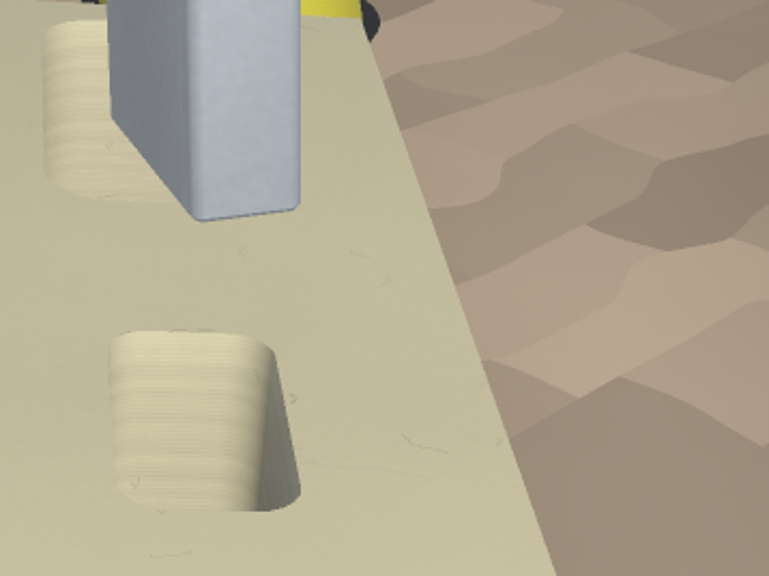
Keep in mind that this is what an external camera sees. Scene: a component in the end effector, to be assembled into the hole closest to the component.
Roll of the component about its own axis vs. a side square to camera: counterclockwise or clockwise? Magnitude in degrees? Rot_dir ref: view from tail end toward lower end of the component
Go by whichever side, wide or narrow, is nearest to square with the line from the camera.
counterclockwise, 16 degrees

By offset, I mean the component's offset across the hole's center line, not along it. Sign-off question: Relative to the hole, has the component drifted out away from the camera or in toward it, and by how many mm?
In toward the camera, 2 mm

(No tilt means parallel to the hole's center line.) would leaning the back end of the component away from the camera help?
no

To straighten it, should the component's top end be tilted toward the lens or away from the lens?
Toward the lens, 2 degrees.

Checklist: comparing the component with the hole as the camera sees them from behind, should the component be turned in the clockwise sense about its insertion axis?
Yes

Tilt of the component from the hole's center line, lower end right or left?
right

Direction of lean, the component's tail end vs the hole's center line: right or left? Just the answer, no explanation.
left
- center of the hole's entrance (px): (199, 415)
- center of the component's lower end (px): (201, 162)
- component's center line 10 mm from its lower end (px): (198, 39)
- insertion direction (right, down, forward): [-0.09, 0.86, 0.51]
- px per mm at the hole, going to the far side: 5.6
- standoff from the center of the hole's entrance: 23 mm
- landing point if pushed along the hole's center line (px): (182, 422)
